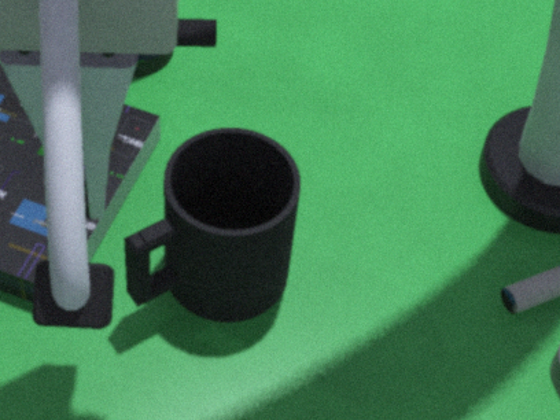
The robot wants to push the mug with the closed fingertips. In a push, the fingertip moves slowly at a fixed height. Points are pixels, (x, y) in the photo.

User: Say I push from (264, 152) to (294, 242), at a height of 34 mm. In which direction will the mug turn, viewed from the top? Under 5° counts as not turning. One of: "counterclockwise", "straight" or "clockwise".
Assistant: clockwise
